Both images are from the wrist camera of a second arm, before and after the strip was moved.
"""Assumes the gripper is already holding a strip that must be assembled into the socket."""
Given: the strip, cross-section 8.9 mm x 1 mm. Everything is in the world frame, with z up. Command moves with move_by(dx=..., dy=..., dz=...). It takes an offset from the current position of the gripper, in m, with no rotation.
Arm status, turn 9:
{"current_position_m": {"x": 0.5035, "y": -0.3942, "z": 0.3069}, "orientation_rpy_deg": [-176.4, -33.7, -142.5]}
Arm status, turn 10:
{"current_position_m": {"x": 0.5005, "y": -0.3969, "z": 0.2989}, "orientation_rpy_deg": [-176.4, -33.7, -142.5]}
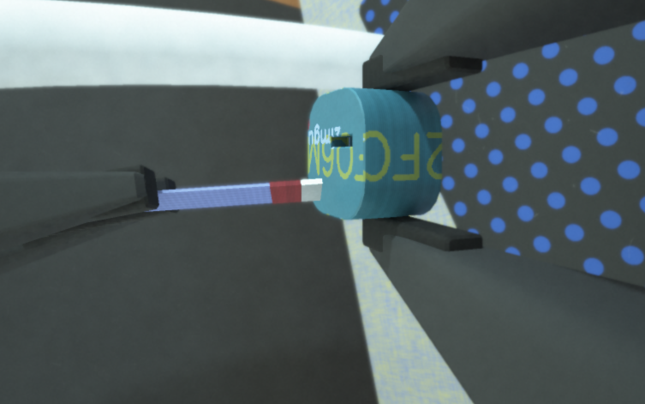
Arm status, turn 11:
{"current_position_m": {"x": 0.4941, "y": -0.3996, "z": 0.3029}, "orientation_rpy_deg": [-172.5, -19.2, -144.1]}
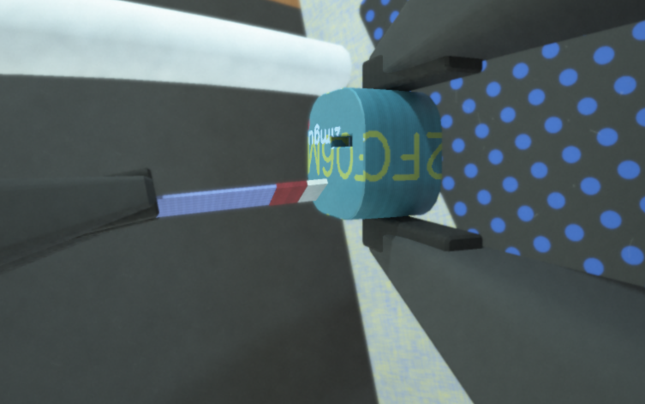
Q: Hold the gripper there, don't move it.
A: move_by(dx=0.0000, dy=0.0000, dz=0.0000)
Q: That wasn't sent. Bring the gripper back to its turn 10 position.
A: move_by(dx=0.0064, dy=0.0027, dz=-0.0040)
